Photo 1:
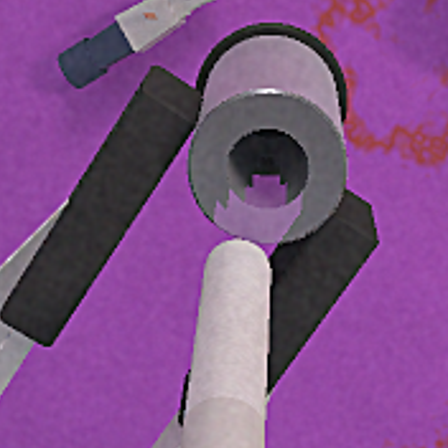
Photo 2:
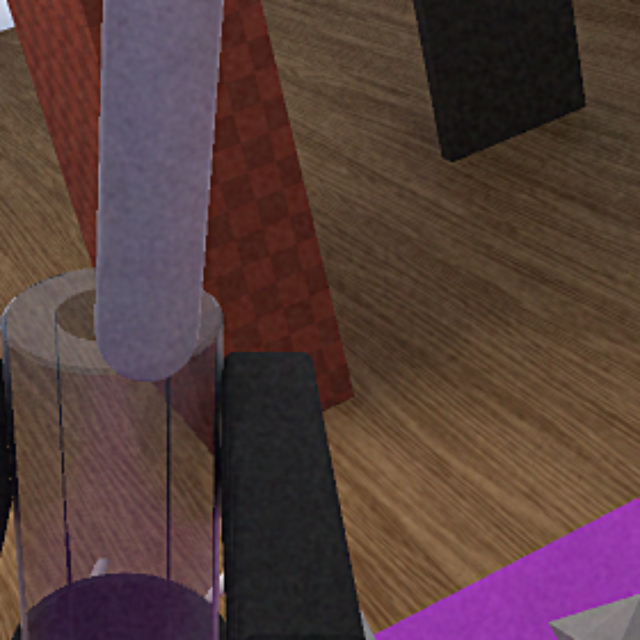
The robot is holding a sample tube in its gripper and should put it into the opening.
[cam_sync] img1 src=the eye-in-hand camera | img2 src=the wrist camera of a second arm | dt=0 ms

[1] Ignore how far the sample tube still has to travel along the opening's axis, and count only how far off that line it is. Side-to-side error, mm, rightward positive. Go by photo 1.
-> -3 mm

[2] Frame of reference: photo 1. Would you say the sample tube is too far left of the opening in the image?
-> Yes

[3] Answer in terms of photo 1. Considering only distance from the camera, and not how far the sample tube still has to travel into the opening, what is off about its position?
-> It is too far from the camera

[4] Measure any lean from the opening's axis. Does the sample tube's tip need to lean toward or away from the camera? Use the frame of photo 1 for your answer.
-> It needs to lean away from the camera.

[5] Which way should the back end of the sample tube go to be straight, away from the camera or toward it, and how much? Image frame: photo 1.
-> Toward the camera, 6 degrees.

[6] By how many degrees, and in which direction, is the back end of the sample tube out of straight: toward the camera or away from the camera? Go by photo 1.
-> 6°, away from the camera
